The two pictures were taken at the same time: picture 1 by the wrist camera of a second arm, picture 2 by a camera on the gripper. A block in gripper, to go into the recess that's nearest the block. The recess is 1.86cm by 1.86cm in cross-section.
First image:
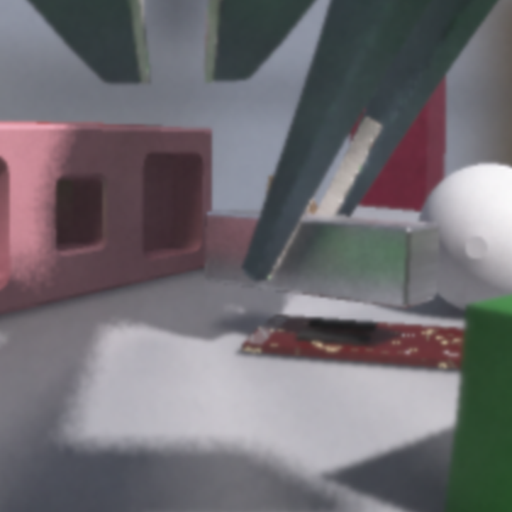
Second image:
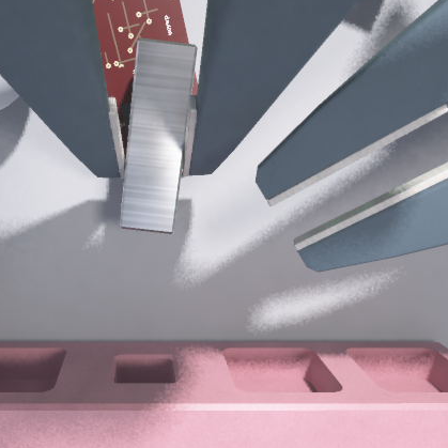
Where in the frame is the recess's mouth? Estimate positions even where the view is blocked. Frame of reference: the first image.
(82, 213)

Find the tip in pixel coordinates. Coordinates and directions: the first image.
(225, 244)

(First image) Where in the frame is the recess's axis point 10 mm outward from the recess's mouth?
(112, 216)

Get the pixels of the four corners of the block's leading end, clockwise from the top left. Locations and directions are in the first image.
(206, 214), (243, 212), (242, 271), (205, 277)

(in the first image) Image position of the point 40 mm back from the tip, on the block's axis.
(381, 260)

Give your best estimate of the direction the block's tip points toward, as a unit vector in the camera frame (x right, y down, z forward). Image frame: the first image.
[-0.75, -0.09, 0.65]

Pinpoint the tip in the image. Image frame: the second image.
(146, 226)

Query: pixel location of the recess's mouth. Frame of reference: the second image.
(144, 368)

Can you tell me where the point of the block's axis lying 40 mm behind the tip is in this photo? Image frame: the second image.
(162, 83)

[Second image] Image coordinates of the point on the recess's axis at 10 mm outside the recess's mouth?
(145, 338)

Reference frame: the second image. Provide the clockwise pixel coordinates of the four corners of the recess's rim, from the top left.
(116, 355), (172, 355), (176, 381), (113, 381)

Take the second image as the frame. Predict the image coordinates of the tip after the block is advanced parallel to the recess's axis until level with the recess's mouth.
(146, 362)

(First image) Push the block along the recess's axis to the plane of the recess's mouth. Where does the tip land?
(81, 230)

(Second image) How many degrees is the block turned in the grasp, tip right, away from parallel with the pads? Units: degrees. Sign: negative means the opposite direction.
-8

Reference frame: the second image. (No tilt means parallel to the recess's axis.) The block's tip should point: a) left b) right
b

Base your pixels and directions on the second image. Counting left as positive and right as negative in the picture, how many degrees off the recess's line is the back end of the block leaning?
-6°

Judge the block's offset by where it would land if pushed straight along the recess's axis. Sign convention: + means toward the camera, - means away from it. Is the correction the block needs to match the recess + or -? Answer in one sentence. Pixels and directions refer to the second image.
The correction is +.

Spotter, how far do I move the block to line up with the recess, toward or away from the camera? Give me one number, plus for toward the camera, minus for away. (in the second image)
+4.4 mm
